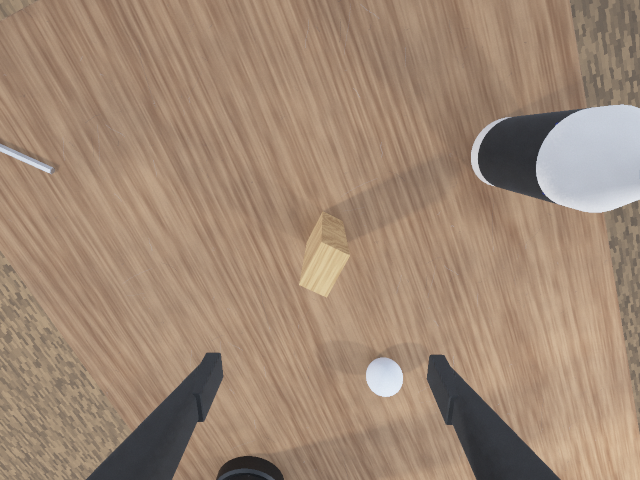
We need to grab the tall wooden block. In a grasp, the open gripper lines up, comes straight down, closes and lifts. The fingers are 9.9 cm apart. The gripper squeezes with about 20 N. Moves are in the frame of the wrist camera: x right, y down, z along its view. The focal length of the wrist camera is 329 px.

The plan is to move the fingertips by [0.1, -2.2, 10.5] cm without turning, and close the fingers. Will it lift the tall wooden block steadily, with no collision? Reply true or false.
false
